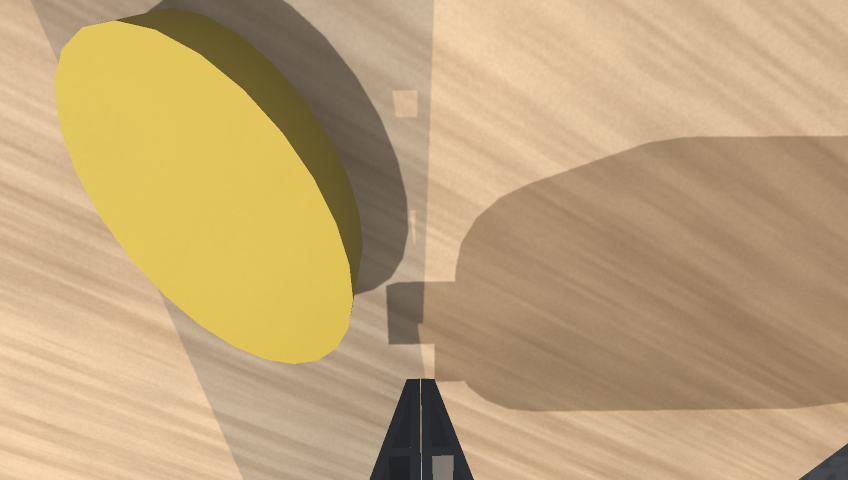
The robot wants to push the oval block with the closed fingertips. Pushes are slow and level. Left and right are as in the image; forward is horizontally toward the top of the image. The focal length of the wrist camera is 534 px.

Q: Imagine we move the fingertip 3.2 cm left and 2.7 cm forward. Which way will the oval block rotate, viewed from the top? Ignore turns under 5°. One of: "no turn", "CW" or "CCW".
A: CW

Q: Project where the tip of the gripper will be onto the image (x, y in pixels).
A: [261, 304]

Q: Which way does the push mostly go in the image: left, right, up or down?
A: left
